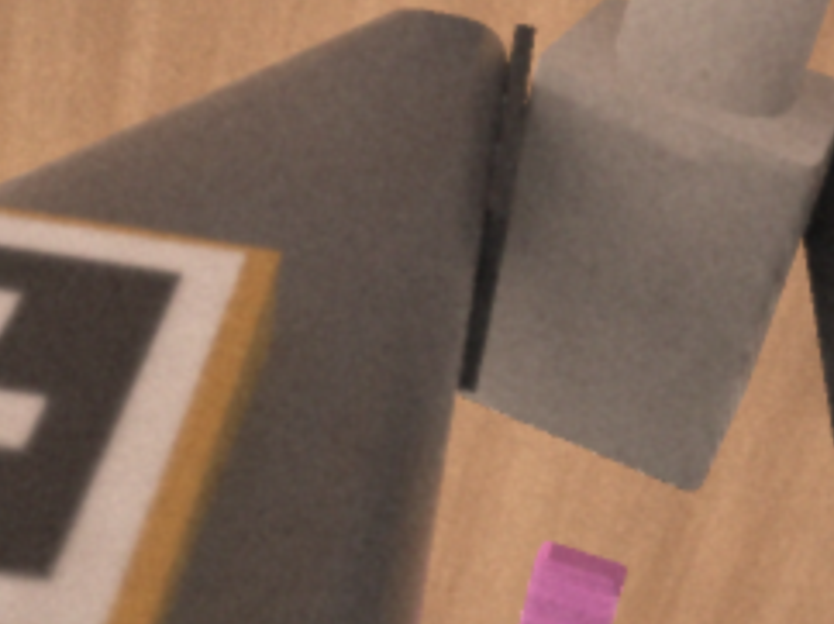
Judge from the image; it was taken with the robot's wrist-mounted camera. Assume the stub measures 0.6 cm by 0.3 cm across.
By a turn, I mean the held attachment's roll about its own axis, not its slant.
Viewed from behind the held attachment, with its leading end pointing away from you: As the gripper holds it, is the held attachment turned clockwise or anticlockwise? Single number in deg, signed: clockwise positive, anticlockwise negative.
19
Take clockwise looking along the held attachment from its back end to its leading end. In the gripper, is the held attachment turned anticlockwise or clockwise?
Clockwise
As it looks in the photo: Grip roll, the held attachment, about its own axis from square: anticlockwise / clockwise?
Clockwise
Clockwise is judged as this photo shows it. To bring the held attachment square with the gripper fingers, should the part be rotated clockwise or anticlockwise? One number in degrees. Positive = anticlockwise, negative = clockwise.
19
